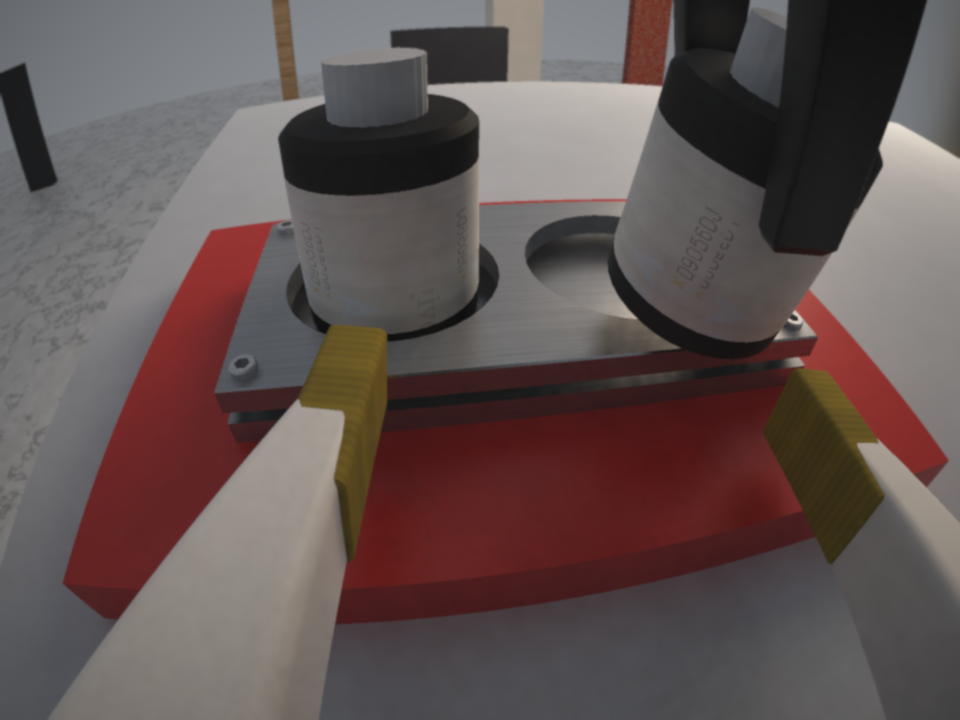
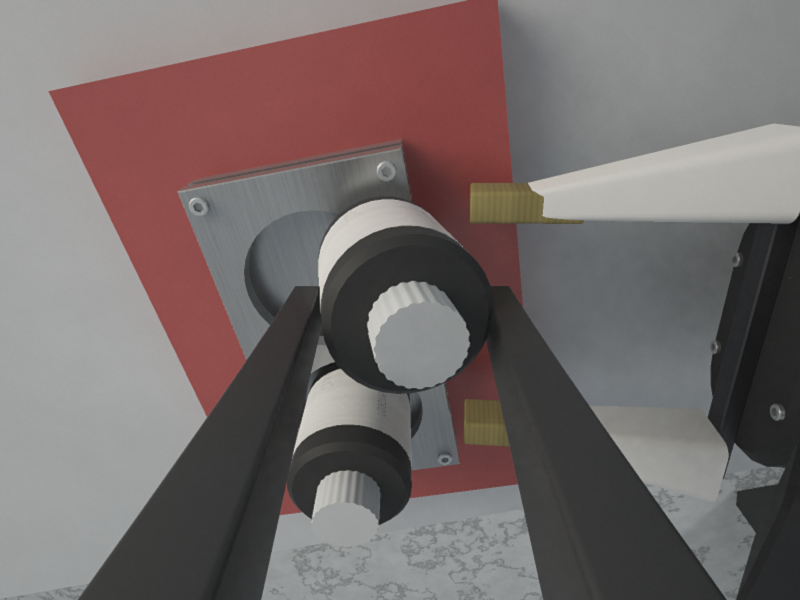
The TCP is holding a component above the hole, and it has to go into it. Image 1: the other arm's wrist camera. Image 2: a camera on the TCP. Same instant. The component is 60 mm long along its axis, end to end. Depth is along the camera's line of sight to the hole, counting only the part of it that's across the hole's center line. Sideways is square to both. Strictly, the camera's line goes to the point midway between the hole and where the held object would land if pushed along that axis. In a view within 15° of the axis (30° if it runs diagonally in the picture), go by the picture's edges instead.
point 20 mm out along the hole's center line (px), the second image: (310, 312)
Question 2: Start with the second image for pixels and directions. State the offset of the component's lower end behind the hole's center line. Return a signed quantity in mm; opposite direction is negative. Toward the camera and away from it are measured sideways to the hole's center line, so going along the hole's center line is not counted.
-16
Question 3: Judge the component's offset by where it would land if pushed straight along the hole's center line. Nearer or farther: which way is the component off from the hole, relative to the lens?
Nearer
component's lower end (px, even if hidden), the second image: (383, 259)
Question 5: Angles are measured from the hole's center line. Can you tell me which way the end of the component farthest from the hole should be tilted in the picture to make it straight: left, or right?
Left
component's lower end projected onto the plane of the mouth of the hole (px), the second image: (383, 252)
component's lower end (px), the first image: (693, 291)
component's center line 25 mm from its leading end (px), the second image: (395, 287)
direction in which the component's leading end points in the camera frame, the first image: [-0.10, 0.62, 0.78]
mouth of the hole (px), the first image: (624, 259)
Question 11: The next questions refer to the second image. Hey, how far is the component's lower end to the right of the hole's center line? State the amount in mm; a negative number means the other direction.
+19
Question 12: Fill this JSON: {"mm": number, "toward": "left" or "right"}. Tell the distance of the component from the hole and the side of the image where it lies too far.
{"mm": 19, "toward": "right"}
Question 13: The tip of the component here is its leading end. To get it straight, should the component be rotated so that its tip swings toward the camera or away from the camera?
Toward the camera
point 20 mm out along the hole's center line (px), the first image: (636, 186)
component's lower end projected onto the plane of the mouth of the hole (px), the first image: (687, 313)
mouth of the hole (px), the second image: (319, 282)
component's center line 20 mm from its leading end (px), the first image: (729, 219)
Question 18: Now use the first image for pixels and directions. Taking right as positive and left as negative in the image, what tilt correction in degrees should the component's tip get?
8.7°
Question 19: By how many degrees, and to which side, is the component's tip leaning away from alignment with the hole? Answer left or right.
8.7 degrees, left
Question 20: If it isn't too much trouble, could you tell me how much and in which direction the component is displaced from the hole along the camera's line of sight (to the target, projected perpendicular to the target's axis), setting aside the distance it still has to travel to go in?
17 mm toward the camera
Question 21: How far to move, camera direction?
17 mm away from the camera.
